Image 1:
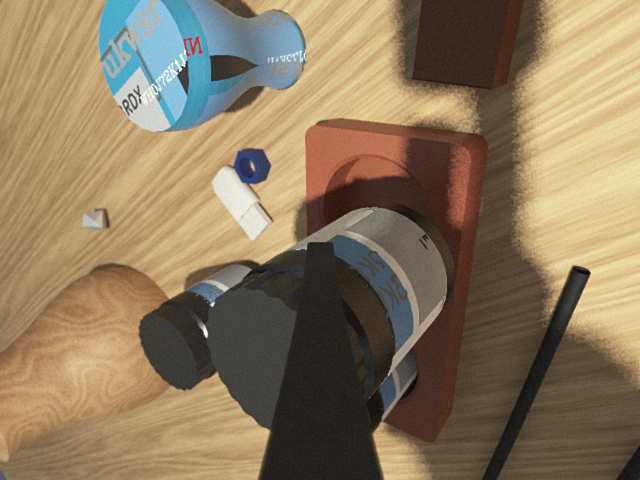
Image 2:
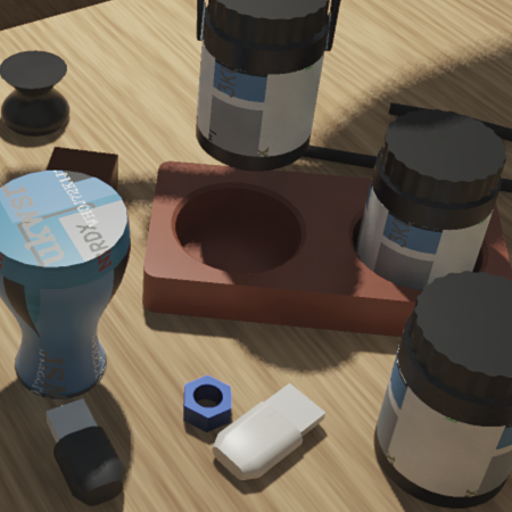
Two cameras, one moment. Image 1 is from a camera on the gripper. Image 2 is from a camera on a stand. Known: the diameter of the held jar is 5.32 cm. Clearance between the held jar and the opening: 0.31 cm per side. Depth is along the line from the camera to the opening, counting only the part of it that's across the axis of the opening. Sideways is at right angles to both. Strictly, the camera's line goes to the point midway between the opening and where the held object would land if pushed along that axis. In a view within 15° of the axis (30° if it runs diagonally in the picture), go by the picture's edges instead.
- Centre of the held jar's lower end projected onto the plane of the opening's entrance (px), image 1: [424, 236]
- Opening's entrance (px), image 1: [372, 219]
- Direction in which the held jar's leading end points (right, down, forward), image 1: [0.56, -0.35, 0.75]
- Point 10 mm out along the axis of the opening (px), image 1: [361, 225]
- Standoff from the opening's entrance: 31.5 mm
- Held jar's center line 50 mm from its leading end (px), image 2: [262, 46]
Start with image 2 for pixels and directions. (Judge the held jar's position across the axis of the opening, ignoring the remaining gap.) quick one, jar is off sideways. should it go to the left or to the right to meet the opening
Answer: to the left
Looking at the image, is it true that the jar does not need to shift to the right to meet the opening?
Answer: Yes
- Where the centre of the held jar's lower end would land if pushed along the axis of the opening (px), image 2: [245, 189]
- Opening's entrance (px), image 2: [238, 225]
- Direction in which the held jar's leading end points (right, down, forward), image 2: [-0.01, 0.75, 0.66]
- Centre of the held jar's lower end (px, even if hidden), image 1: [392, 262]
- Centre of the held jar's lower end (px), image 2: [251, 138]
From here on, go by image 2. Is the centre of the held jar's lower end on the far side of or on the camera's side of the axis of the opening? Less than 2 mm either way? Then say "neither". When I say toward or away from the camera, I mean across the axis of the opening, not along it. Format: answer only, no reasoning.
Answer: Far side
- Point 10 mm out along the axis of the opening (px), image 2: [240, 209]
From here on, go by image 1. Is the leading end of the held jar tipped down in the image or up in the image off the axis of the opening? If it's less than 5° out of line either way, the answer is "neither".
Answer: neither
